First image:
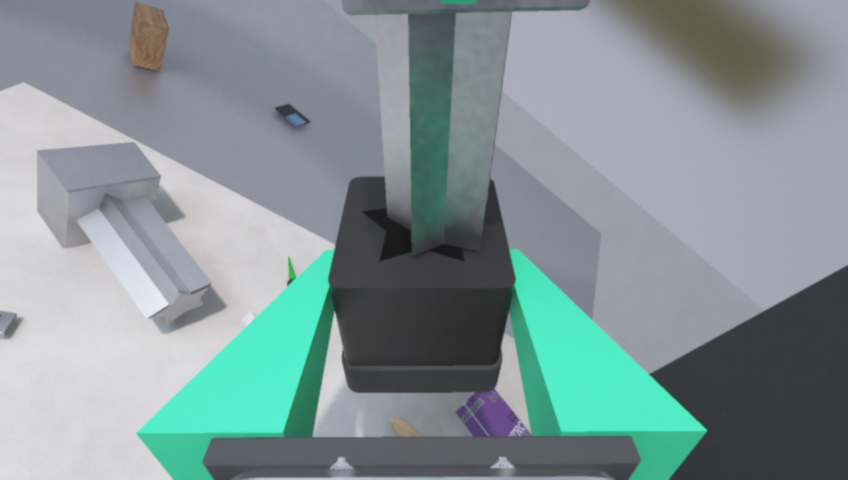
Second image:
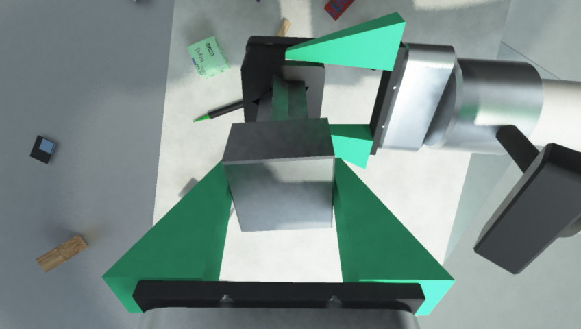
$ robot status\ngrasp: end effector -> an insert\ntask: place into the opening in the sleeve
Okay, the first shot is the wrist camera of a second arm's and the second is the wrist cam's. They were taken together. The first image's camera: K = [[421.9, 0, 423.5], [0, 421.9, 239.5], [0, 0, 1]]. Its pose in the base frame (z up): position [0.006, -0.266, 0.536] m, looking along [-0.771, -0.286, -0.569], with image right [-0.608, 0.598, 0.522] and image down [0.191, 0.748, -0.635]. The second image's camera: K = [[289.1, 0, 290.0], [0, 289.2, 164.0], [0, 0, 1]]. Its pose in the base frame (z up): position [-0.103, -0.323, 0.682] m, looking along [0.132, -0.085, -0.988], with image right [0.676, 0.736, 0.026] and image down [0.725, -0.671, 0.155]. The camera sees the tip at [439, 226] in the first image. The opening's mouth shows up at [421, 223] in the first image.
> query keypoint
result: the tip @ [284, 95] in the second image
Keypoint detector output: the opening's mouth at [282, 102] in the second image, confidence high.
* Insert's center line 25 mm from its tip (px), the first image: [441, 166]
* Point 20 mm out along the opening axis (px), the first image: [421, 177]
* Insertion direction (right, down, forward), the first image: [0.00, 0.74, 0.67]
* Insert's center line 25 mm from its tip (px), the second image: [284, 112]
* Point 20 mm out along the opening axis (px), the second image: [282, 116]
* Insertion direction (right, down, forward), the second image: [-0.01, -0.65, 0.76]
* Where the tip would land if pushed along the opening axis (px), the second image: [284, 95]
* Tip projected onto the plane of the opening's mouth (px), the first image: [439, 226]
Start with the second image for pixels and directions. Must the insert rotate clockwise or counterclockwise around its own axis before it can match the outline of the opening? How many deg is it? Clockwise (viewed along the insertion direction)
6° clockwise
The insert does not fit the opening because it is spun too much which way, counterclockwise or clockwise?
counterclockwise
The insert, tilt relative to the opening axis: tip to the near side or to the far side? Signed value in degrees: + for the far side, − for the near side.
0
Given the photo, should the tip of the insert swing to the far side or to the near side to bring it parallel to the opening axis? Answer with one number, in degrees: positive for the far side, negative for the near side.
0
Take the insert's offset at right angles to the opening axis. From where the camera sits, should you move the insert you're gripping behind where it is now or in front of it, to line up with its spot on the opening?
Behind
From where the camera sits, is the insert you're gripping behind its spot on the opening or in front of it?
In front
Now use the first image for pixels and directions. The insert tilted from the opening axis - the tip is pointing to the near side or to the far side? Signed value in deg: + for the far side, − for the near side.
0
